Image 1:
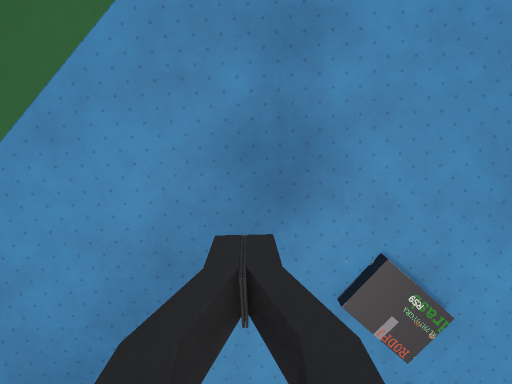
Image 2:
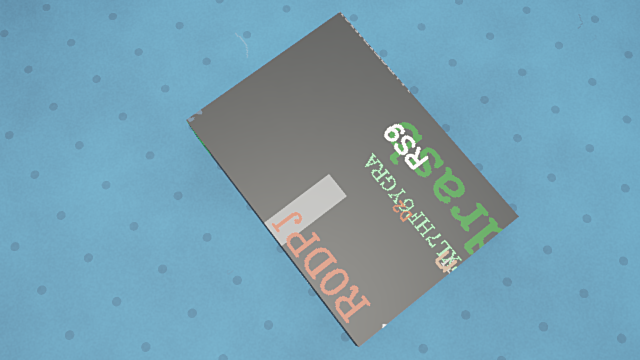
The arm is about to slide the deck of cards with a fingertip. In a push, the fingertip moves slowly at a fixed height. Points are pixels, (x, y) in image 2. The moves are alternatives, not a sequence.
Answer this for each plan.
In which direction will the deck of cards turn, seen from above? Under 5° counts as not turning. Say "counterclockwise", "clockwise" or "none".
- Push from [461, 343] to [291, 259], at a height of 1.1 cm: clockwise
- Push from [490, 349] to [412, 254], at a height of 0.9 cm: none
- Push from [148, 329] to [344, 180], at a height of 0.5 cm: none
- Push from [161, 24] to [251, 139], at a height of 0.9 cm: counterclockwise
